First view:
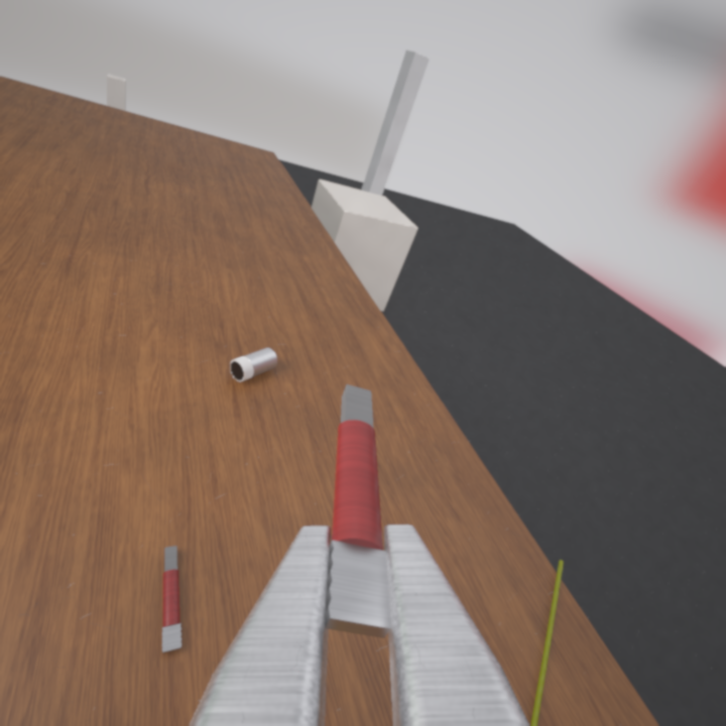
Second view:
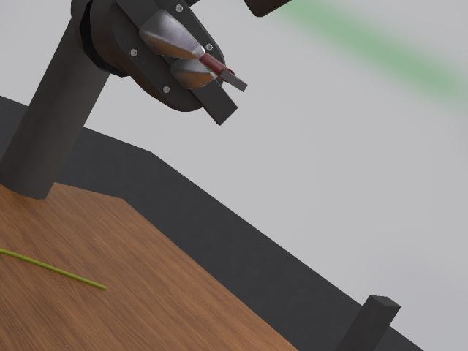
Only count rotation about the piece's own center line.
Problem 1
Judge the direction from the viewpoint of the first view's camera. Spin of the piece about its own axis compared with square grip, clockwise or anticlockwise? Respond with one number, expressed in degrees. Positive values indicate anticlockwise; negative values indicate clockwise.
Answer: -19
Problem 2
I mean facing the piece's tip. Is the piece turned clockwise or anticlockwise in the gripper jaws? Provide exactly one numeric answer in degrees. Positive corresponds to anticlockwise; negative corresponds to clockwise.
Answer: 19
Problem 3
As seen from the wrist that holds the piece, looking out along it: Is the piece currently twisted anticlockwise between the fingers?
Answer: no
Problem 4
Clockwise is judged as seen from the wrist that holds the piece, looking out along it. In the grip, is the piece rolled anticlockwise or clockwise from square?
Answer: clockwise
